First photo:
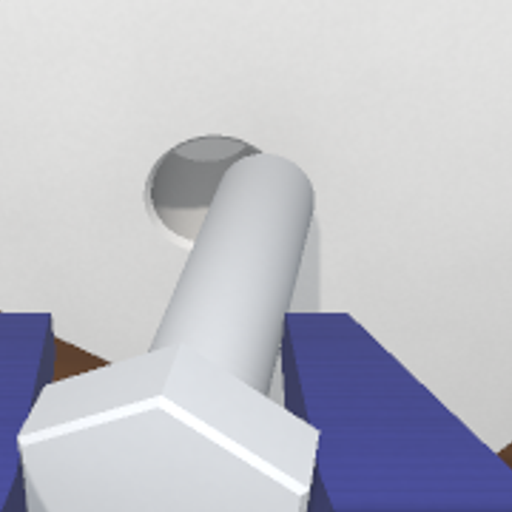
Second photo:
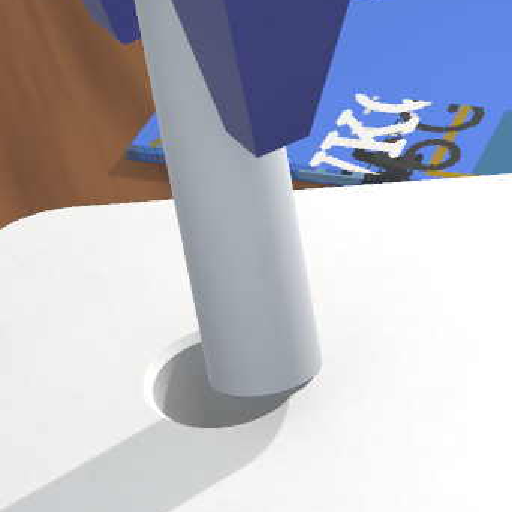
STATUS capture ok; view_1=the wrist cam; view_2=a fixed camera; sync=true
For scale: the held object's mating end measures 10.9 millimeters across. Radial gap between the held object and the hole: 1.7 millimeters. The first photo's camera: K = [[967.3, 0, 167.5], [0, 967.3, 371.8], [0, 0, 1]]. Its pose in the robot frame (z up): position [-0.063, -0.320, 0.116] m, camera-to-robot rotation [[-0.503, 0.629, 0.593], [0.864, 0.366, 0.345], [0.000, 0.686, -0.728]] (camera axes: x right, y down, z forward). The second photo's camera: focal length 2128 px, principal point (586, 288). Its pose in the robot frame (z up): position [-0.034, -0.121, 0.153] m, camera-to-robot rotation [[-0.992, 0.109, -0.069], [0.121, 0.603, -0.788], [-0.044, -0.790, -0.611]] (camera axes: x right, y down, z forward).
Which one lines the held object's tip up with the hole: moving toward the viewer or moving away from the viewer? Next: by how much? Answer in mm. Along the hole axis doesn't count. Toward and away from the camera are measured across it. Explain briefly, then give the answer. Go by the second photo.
The second photo: tip at (268, 381), hole at (224, 374)
The first photo: tip at (267, 194), hole at (212, 196)
Let g be the gap along the axis, d the offset away from the second photo's camera, and s the offset to the right in the second photo
s ≈ 4.0 mm
In the second photo it looks -1.5 mm out along the axis: 0.78 g + 0.63 d - 0.01 s = -1.5
In the first photo it looks 6.2 mm across the axis (right is positive): -0.88 d + 0.47 s = 6.2
Solving: g = 2.1 mm, d = -4.9 mm
Final answer: away, 4.9 mm
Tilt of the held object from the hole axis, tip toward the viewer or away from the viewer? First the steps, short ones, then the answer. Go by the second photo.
If it were straight, the held object would be seen about 51° from end-on
It's seen about 65° from end-on
Its back end leans 65 - 51 = 14° away from the viewer, so its tip points toward the viewer
Final answer: toward
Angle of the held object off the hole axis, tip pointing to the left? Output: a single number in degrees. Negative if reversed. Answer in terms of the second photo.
0
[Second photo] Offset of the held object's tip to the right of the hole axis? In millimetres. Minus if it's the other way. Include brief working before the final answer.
Tip at (268, 381), hole at (224, 374)
Gap along the axis ≈ 2.1 mm
Pushed straight in, it lands at (271, 398)
Its miss has a component of 41.6 px to the right
Scale that way ≈ 10.43 px/mm
Offset = 41.6 / 10.43 = 4.0 mm
Final answer: 4.0
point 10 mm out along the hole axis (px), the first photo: (215, 248)
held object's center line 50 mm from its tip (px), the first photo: (164, 503)
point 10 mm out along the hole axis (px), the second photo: (208, 294)
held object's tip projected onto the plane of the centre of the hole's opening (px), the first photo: (266, 184)
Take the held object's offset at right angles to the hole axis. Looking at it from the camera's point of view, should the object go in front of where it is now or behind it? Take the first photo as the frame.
behind
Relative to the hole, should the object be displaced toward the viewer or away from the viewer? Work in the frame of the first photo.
Away from the viewer
